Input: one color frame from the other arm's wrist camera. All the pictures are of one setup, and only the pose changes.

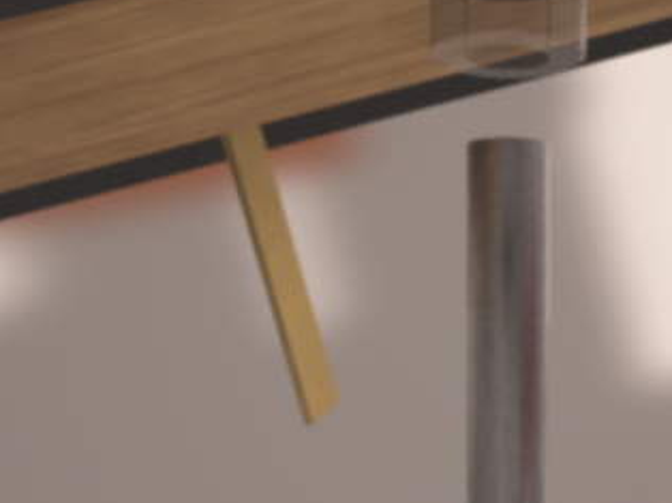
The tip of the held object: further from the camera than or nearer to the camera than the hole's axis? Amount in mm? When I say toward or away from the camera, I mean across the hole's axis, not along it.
0 mm
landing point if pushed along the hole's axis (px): x=508, y=58

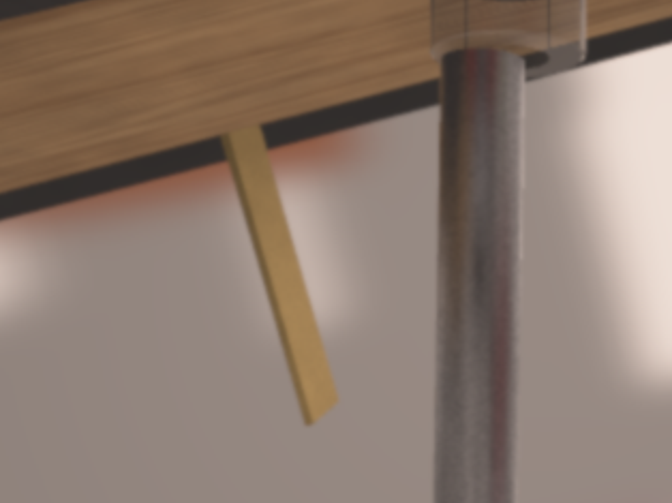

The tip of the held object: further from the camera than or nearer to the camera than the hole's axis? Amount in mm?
3 mm nearer
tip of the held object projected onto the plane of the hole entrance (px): x=482, y=52
